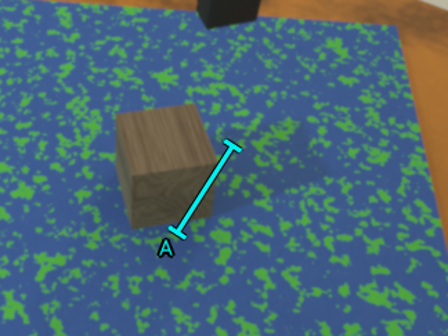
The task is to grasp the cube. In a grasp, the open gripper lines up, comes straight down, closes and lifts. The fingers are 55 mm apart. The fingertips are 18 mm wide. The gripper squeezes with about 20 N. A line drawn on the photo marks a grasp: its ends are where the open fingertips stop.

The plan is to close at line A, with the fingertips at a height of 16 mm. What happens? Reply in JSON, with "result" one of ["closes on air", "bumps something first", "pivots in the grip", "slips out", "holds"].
{"result": "slips out"}
